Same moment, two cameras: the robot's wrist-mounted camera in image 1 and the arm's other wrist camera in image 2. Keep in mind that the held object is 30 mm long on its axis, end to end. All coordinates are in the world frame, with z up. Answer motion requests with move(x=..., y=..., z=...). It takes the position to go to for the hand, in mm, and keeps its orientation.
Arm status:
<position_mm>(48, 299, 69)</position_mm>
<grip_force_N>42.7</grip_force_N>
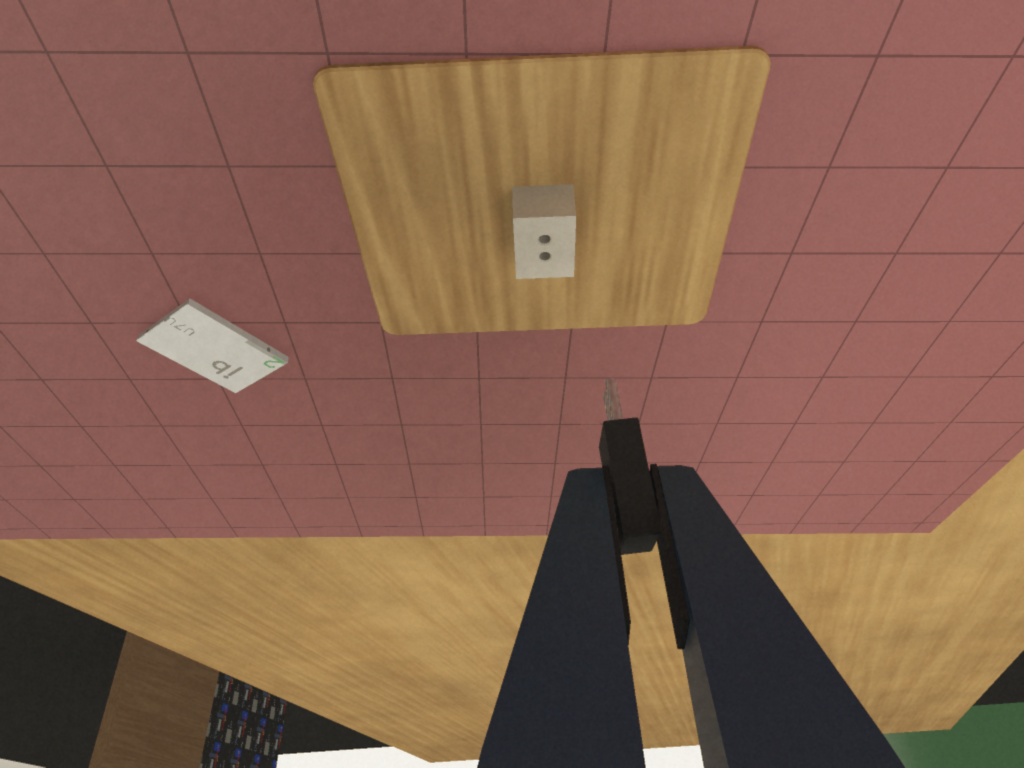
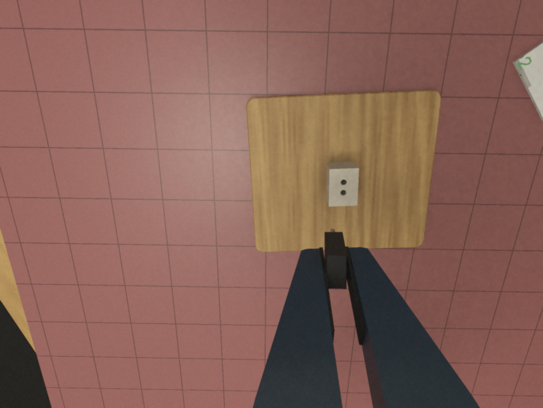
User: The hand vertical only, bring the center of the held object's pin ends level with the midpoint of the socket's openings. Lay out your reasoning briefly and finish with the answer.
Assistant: Now at (48, 299, 69)
Move by (0, 0, -40)
x: 48 + 0 = 48
y: 299 + 0 = 299
z: 69 - 40 = 29
Answer: move(x=48, y=299, z=29)
